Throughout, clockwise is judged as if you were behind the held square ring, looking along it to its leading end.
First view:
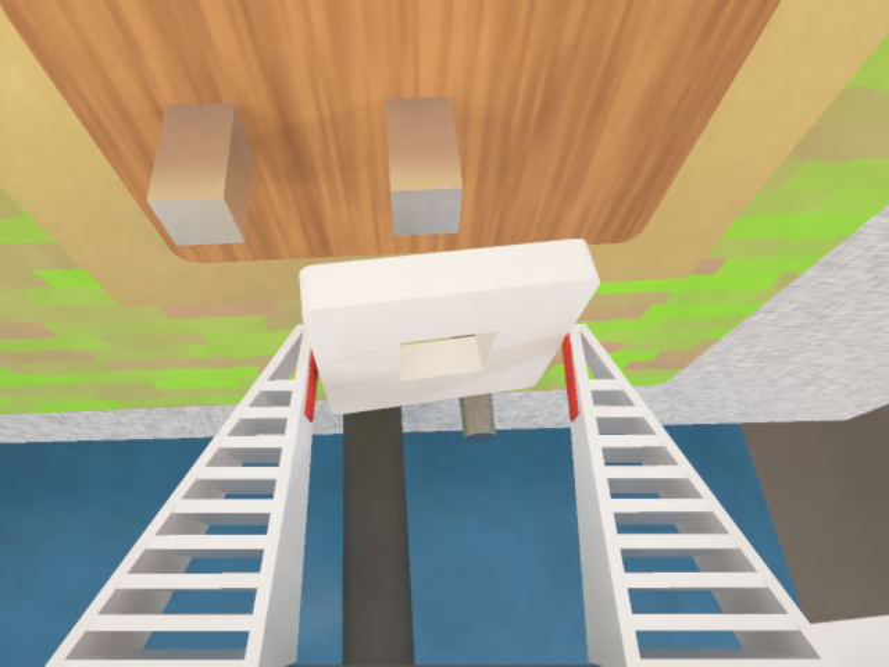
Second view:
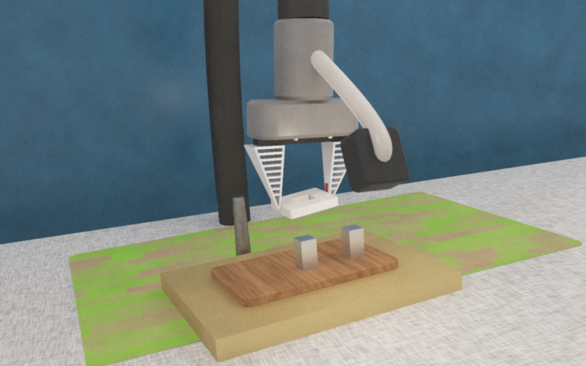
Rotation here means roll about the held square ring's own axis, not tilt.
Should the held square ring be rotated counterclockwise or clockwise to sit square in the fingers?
Counterclockwise
